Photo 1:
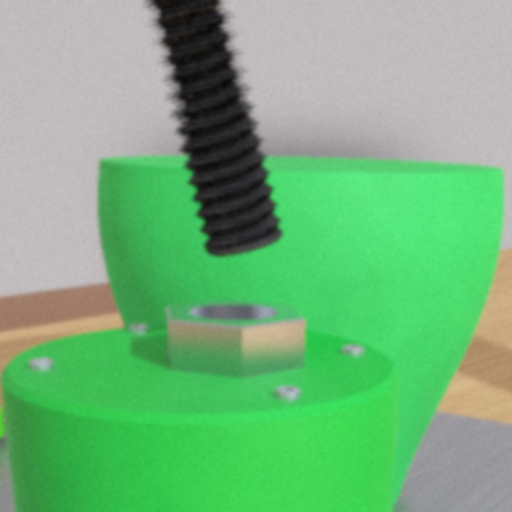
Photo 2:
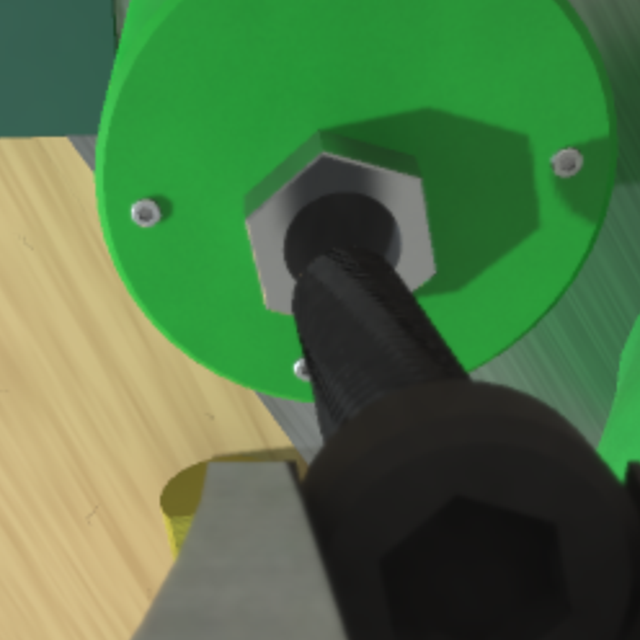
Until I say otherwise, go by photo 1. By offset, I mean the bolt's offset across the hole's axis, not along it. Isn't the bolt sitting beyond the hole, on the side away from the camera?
Yes
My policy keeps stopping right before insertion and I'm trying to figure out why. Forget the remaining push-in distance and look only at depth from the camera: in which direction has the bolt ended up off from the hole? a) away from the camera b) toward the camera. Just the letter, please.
a
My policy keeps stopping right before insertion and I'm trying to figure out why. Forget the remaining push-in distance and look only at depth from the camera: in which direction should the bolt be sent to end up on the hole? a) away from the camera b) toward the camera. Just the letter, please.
b
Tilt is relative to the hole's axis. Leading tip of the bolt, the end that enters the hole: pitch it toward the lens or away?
Toward the lens
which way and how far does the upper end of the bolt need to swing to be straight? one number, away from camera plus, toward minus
+5°
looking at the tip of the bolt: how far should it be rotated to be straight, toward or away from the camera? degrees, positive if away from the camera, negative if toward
-5°
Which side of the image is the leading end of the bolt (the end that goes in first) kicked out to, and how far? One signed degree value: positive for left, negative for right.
-13°
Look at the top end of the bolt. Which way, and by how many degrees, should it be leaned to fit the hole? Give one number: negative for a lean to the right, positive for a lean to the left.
-13°
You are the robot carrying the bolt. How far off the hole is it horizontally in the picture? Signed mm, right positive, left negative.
+2 mm
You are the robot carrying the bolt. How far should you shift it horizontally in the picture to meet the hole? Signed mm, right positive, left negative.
-2 mm
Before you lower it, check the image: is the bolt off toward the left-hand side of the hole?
No
